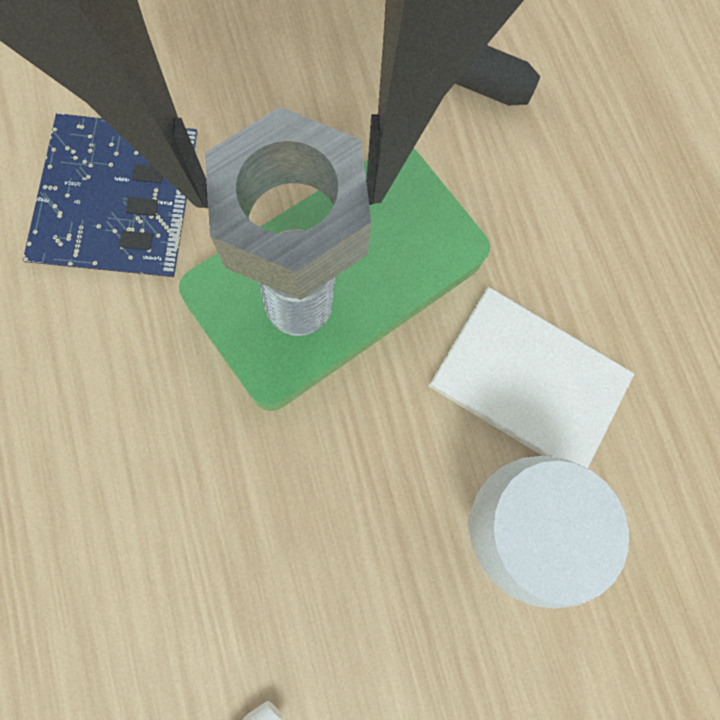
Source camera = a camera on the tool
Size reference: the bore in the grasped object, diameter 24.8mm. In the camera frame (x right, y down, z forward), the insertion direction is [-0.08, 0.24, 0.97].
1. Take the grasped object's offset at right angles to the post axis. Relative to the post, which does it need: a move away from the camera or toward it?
toward
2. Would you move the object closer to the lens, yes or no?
Yes
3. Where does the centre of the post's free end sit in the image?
[296, 264]
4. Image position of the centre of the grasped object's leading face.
[293, 224]
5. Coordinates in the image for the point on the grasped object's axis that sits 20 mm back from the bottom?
[287, 187]
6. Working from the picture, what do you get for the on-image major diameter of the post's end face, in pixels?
73 px
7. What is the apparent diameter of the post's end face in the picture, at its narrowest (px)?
68 px
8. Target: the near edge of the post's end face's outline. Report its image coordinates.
[298, 298]
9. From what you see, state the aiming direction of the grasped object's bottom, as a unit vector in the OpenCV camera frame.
[-0.03, 0.24, 0.97]
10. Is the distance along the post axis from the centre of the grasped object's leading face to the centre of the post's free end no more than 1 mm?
no
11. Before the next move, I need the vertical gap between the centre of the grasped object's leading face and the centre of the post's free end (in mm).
16.2 mm
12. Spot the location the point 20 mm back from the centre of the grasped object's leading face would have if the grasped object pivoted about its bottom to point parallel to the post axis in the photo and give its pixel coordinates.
[291, 187]
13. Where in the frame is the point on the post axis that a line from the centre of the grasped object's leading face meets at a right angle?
[295, 241]
